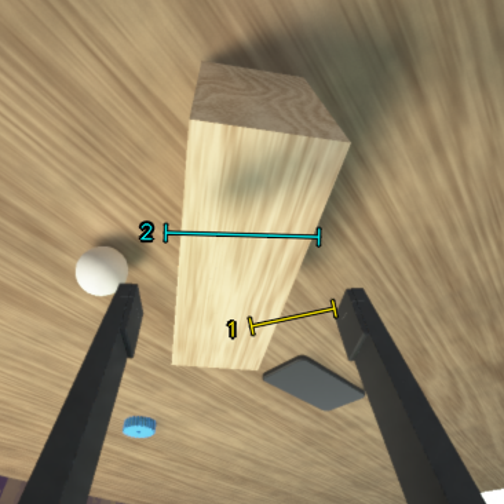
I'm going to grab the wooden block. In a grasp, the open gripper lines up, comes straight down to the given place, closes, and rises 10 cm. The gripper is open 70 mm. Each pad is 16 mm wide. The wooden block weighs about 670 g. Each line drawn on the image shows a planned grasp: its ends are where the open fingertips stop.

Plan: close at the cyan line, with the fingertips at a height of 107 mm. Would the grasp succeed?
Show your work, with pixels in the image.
Open fingertips: (165, 232) and (318, 236)
Way in: clear.
Between the pads: nothing. They close 8 mm short of it.
Answer: No
